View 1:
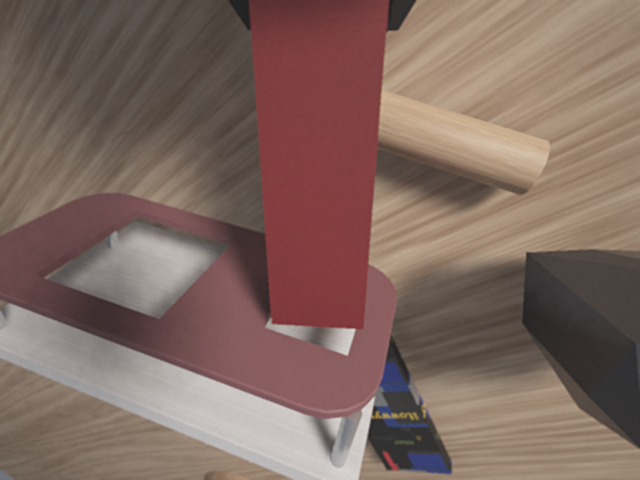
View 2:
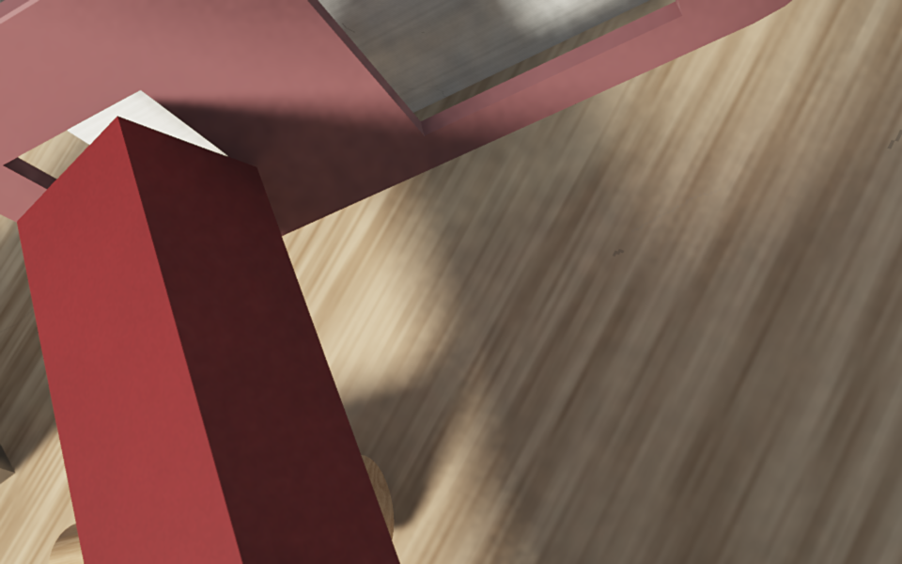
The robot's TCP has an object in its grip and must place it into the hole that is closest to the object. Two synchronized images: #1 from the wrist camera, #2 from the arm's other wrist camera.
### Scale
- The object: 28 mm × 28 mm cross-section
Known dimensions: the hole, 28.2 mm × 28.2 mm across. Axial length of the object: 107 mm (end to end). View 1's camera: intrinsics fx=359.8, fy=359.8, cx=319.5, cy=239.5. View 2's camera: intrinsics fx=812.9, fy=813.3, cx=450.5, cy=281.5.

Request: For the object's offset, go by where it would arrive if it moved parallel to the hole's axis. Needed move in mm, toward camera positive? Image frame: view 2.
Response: 1.3 mm
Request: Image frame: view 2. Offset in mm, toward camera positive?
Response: -1.3 mm
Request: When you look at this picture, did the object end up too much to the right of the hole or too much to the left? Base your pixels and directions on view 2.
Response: right
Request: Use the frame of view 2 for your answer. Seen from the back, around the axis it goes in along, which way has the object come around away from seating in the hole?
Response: Counterclockwise
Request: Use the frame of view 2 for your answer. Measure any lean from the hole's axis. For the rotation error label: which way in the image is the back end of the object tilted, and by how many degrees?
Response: Right, 10°
